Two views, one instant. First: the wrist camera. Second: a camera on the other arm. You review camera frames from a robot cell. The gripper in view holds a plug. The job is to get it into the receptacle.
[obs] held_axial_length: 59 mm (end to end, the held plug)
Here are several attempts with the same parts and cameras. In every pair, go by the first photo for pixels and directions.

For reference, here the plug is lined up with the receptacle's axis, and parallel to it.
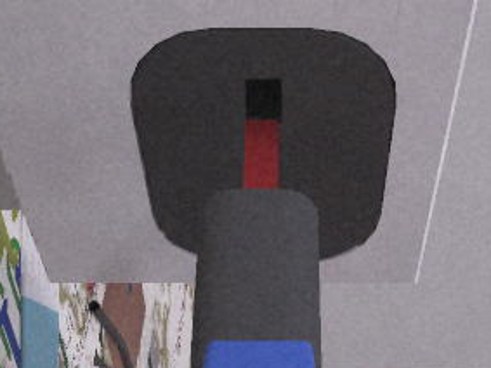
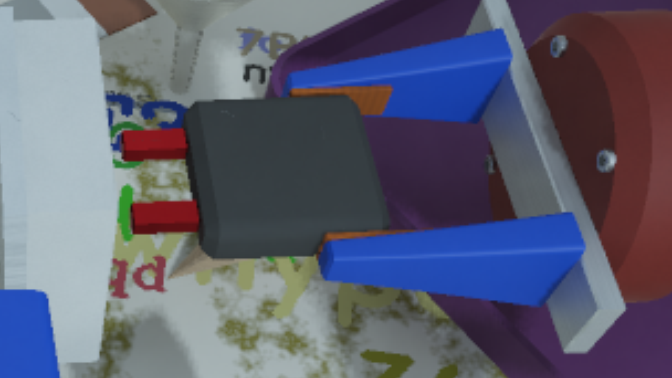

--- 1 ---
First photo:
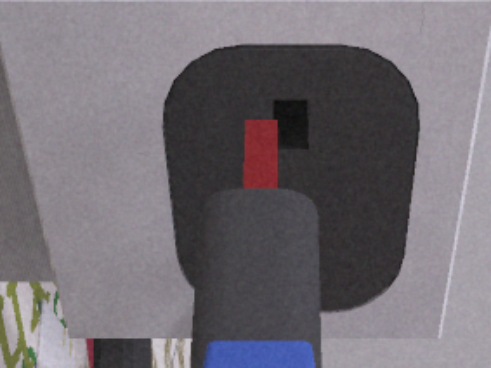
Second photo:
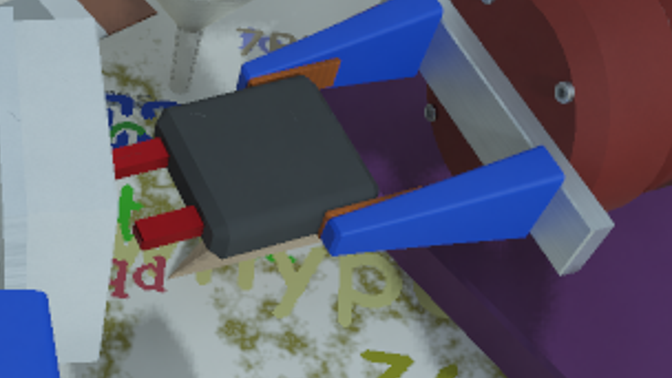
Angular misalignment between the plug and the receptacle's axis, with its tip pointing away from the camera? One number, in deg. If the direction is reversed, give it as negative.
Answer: -15

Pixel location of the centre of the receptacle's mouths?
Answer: [290, 196]

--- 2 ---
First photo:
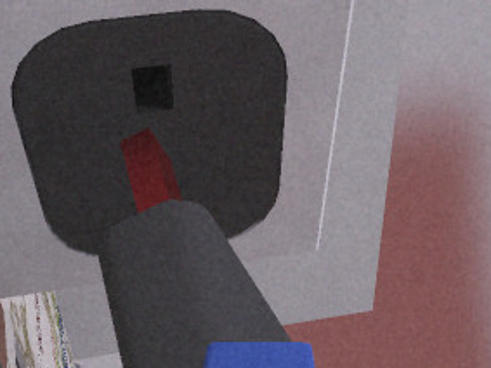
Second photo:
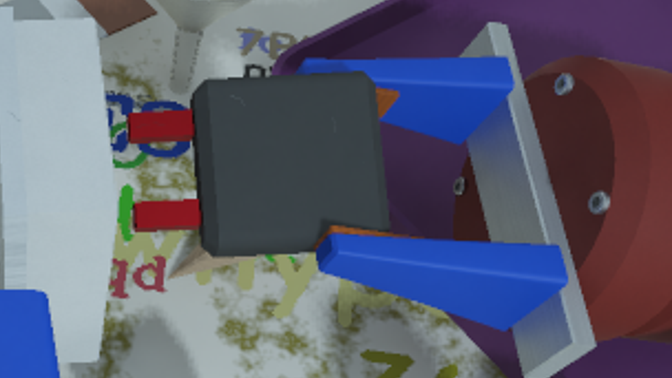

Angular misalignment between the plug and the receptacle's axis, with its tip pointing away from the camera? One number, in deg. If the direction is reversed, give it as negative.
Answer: 1

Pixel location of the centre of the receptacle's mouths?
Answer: [159, 153]

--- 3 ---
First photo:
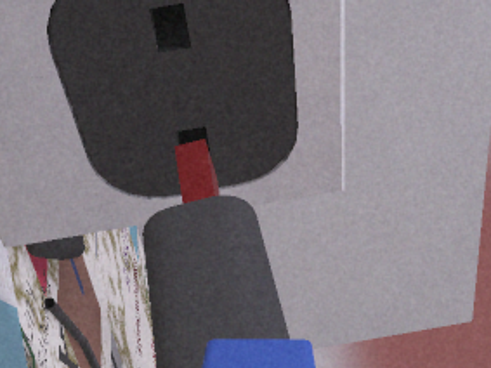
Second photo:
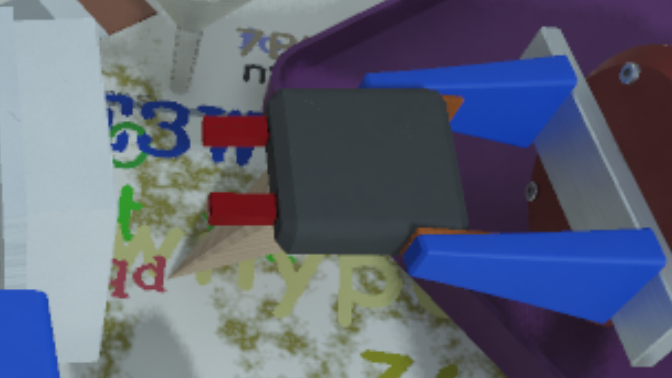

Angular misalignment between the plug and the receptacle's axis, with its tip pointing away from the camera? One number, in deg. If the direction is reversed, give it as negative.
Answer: 3

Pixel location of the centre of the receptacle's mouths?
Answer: [183, 91]

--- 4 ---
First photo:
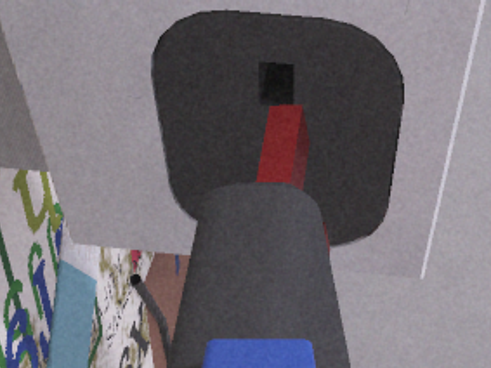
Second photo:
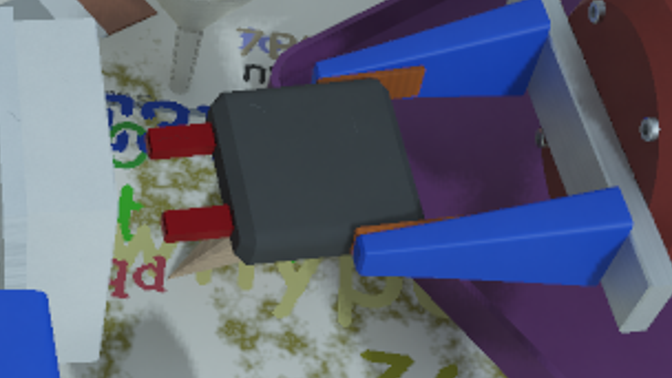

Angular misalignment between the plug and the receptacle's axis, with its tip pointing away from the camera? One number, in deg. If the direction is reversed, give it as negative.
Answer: -4

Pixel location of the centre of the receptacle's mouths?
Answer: [277, 146]
